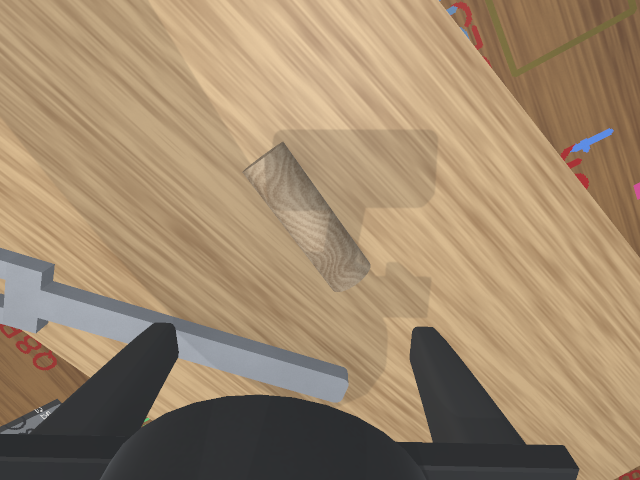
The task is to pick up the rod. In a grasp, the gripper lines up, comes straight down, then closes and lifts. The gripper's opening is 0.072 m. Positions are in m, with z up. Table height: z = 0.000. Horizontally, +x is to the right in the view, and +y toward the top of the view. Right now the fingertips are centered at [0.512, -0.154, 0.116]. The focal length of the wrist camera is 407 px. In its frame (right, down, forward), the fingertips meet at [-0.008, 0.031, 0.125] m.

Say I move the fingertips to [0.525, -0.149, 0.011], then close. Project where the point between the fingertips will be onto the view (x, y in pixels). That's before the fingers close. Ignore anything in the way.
[331, 218]

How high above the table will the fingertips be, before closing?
0.011 m

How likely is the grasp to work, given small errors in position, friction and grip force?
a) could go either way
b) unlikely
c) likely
a
